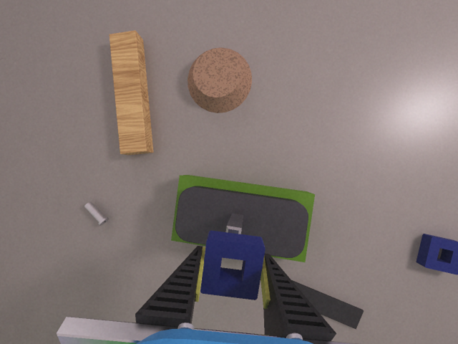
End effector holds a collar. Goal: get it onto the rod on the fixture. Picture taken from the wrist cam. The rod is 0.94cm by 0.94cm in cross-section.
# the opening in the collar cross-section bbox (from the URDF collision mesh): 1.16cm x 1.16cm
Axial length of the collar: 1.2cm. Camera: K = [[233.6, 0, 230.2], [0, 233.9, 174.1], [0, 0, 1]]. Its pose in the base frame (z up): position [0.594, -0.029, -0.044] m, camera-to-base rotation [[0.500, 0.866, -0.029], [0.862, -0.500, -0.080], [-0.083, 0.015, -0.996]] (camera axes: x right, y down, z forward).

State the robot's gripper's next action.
Tilt the collar's tail end 6 degrees left and 6 degrees to the near side, pivoting on its leading end. Shift the collar 3 mm left and 7 mm to the near side. Then slide it straight on.
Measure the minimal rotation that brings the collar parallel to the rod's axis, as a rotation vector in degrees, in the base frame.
[0, -8, 0]
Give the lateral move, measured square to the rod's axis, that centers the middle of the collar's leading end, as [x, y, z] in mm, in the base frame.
[-7.2, 3.0, 0.0]
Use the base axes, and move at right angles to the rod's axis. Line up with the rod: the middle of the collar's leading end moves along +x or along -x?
-x
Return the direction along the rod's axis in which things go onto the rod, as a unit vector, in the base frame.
[0.00, 0.00, -1.00]
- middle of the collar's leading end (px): (232, 258)
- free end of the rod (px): (232, 234)
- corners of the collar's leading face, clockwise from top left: (209, 229), (262, 236), (254, 286), (202, 279)
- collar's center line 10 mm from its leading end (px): (232, 268)
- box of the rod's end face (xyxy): [227, 228, 238, 240]
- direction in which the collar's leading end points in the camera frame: [0.01, -0.14, 0.99]
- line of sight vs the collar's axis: 28 degrees
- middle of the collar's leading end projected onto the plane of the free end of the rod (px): (234, 247)
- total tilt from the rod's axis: 8 degrees
